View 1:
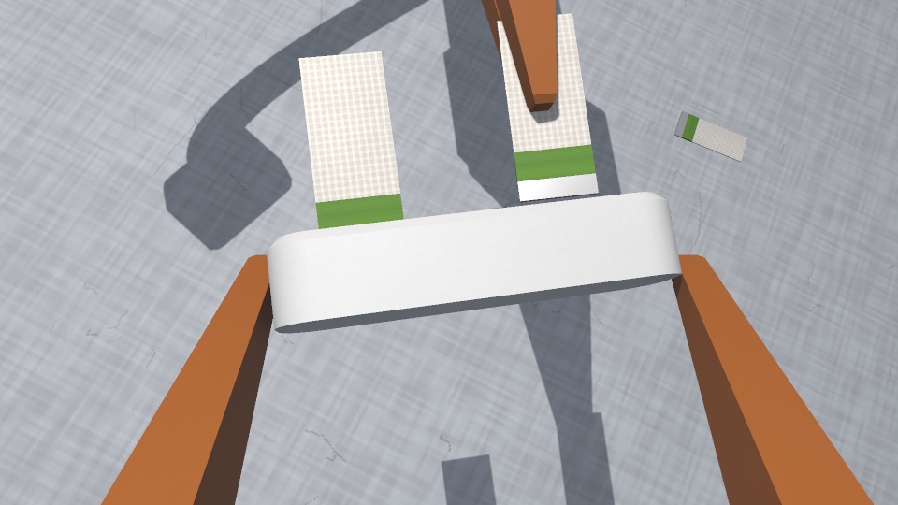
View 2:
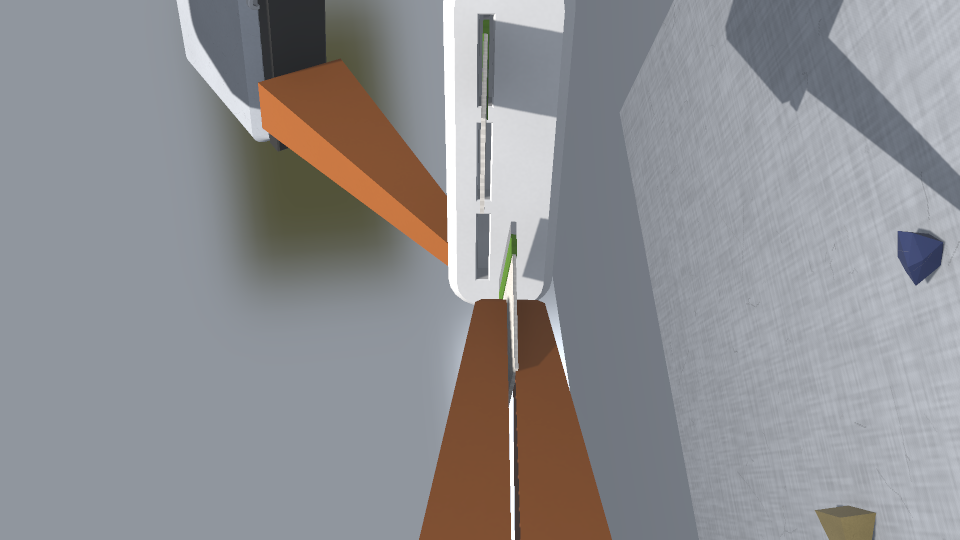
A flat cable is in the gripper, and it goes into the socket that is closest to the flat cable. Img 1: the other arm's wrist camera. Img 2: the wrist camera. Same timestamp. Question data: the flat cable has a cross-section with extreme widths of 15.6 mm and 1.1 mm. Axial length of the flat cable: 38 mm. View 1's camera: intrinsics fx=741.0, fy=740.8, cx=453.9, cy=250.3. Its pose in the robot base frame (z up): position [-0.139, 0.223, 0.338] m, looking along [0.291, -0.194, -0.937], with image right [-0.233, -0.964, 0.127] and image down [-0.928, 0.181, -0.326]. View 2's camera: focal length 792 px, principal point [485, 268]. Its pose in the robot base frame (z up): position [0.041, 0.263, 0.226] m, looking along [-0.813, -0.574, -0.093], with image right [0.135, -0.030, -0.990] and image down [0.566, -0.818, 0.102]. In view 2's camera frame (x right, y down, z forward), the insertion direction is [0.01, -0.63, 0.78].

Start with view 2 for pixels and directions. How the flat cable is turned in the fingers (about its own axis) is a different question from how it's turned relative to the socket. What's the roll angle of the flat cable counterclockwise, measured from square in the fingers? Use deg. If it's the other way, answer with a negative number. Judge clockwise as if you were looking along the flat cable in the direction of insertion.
-7
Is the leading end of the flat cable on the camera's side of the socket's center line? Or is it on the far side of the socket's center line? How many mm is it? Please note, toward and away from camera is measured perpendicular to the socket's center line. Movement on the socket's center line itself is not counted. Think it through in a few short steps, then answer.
View 2: tip at [507, 251], socket at [483, 248]
View 1: tip at [559, 197], socket at [576, 205]
Let g be the gap along the axis, d the offset away from view 2's camera, and s the offset to the right in view 2
s ≈ 5.0 mm
In view 2 it looks 0.5 mm out along the axis: 0.61 g + 0.79 d - 0.02 s = 0.5
In view 1 it looks 2.1 mm out along the axis: 0.98 g - 0.06 d - 0.18 s = 2.1
Solving: g = 3.0 mm, d = -1.5 mm
=> camera's side, 1.5 mm
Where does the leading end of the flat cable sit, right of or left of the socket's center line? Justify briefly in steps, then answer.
Tip at [507, 251], socket at [483, 248]
Gap along the axis ≈ 3.0 mm
Pushed straight in, it lands at [507, 242]
Its miss has a component of 24.2 px right
Scale that way ≈ 4.84 px/mm
Offset = 24.2 / 4.84 = 5.0 mm
=> right
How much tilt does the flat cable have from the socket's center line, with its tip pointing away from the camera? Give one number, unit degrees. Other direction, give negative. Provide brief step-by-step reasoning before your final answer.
Tip at [507, 251]
30 mm back along its center line: [508, 362]
If it were straight, that would be at [508, 357]
The difference has a component of 4.2 px away from the camera
At about 4.04 px/mm, that's 4.2 / 4.04 = 1.0 mm
Its back end leans asin(1.0 / 30) = 2° that way, so its tip points towards the camera
=> -2
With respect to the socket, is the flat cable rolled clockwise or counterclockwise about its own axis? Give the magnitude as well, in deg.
clockwise, 7 degrees
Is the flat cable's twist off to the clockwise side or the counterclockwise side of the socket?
clockwise
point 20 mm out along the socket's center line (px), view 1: [558, 106]
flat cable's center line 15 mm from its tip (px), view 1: [549, 125]
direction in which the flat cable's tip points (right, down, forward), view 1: [0.11, 0.98, -0.16]
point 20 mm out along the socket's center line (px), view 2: [481, 313]
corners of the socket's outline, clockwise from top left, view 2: [477, 214], [489, 214], [488, 279], [476, 279]
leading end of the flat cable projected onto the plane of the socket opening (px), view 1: [561, 212]
